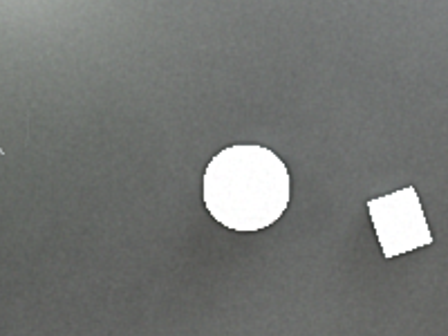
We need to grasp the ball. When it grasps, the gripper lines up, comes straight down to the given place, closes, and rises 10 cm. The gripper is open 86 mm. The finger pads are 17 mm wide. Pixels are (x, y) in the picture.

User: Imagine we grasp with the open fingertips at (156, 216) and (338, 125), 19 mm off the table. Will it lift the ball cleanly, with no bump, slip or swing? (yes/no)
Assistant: yes
